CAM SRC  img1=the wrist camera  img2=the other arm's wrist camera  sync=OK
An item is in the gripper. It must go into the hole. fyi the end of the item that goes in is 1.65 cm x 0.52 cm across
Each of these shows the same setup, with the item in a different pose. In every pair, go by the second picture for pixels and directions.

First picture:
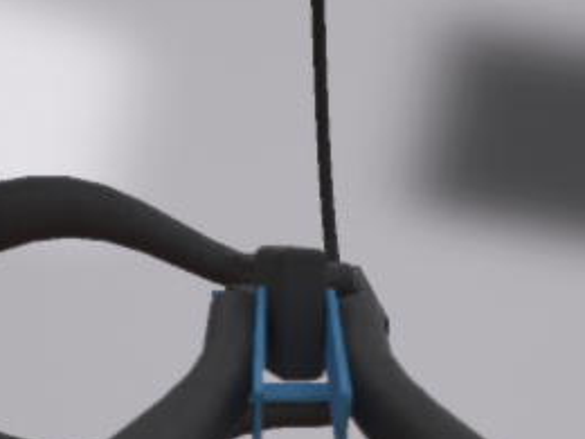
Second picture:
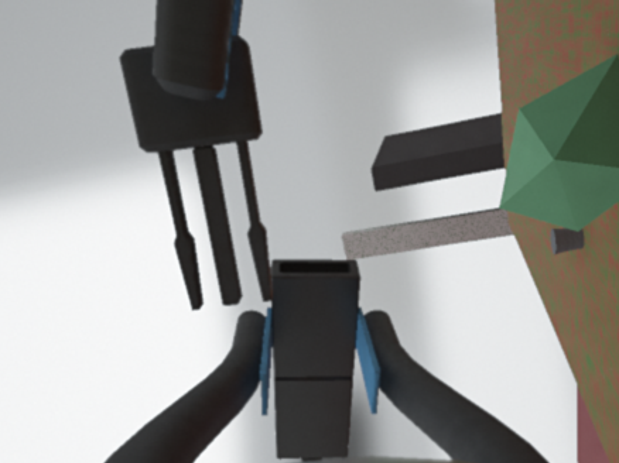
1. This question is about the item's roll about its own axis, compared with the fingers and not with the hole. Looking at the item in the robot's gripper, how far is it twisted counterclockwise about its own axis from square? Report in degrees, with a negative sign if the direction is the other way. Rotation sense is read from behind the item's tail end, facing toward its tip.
1
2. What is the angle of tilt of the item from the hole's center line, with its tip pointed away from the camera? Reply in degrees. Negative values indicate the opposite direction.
-16
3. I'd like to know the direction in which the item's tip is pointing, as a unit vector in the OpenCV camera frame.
[0.12, 0.94, 0.32]

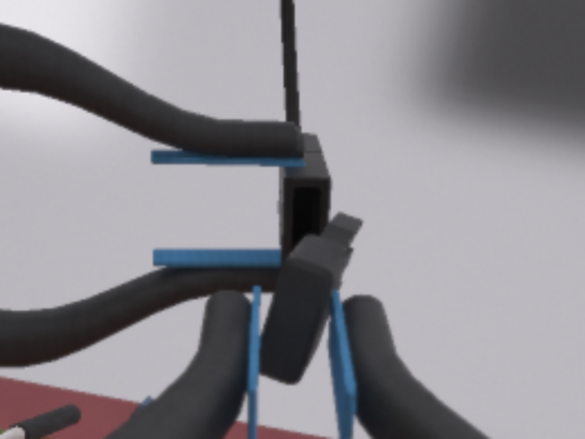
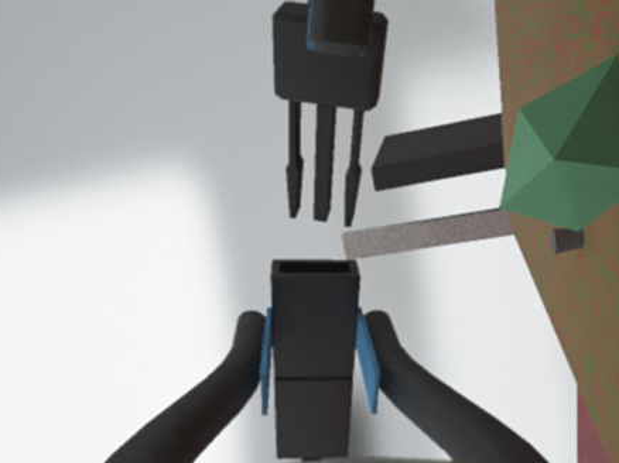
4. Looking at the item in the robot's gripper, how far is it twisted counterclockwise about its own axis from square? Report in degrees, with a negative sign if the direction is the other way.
-14
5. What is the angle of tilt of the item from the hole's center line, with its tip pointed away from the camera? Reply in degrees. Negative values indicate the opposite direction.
14
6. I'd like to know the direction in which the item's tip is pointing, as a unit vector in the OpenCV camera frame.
[-0.05, 0.67, 0.74]

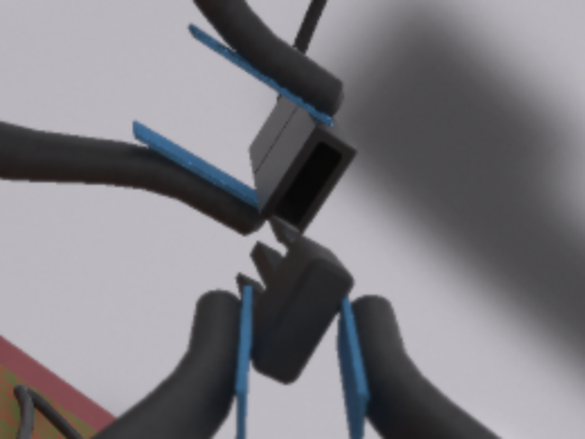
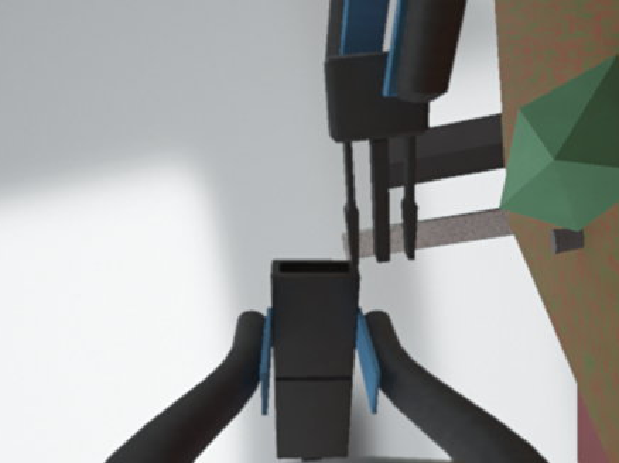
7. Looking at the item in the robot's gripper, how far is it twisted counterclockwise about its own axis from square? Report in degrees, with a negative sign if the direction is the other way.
-28
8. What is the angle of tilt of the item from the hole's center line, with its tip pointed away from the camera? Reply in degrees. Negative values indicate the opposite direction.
-1
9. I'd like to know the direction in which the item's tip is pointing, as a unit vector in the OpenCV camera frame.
[0.08, 0.84, 0.53]

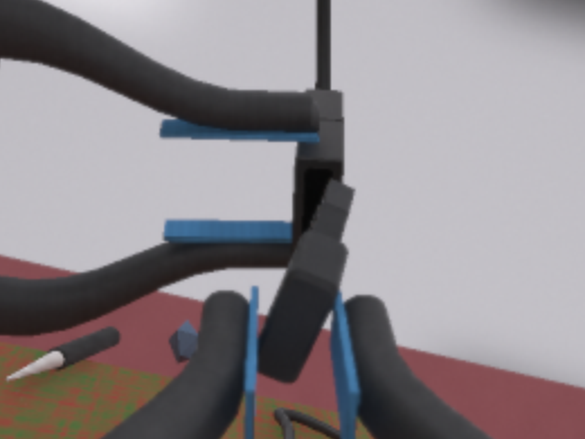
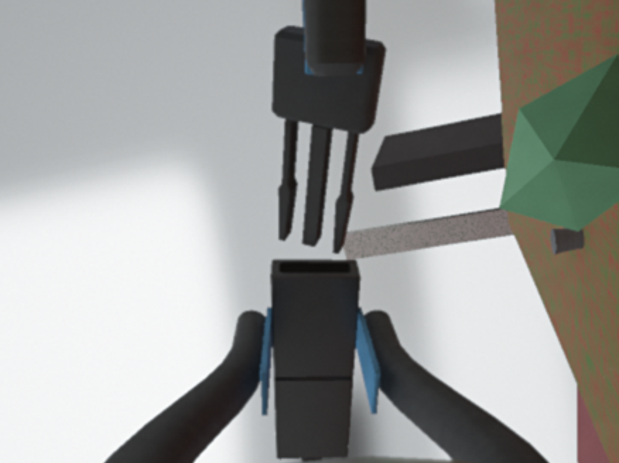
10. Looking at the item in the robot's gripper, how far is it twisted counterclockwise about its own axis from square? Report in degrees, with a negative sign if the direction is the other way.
-18
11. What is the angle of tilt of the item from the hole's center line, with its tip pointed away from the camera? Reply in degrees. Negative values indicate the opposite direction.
7
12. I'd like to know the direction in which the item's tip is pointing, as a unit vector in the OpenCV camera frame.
[-0.10, 0.76, 0.64]

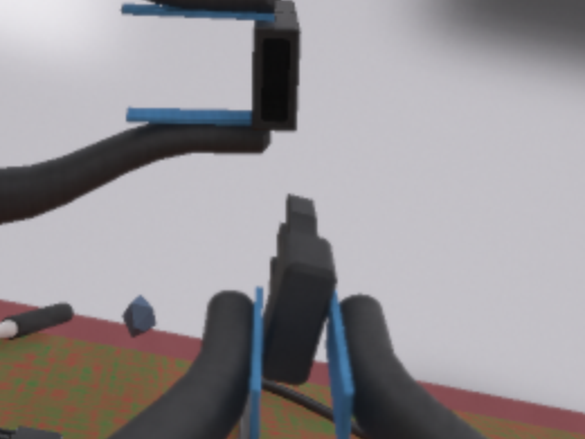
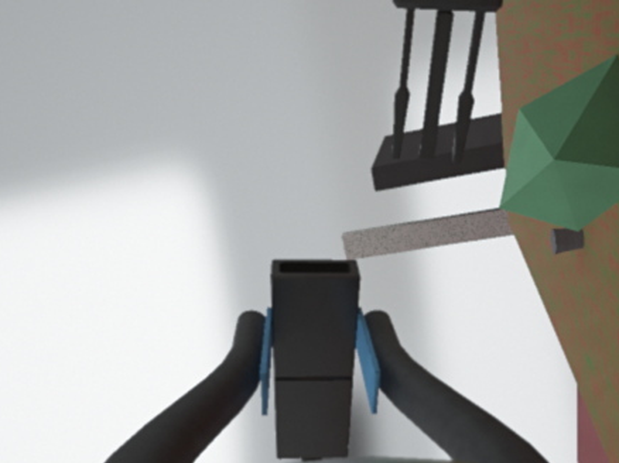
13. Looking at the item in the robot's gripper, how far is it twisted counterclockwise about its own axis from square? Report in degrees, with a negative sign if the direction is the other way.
-12
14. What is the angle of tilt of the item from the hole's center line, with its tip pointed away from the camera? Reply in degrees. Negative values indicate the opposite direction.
0
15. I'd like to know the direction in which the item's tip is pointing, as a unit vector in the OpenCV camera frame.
[-0.03, 0.83, 0.55]
